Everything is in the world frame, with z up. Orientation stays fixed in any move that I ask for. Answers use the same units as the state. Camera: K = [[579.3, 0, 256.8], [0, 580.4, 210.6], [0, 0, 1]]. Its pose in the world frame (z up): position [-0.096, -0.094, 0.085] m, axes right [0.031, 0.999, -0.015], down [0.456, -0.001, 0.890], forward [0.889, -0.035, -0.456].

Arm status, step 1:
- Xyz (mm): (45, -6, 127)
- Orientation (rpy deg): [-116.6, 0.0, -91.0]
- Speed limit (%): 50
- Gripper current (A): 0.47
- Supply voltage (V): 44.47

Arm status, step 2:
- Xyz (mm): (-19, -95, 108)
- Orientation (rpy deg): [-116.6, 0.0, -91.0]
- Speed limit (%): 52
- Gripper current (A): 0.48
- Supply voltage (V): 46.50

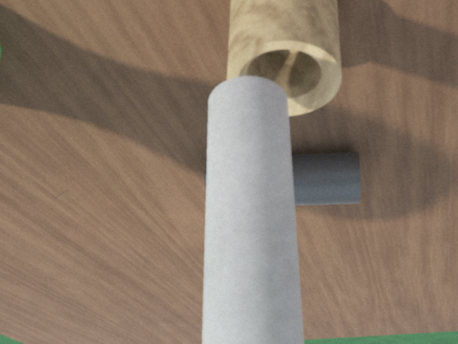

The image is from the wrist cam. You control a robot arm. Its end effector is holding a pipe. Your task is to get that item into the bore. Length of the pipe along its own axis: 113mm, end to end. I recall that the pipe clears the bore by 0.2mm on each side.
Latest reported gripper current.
0.48 A
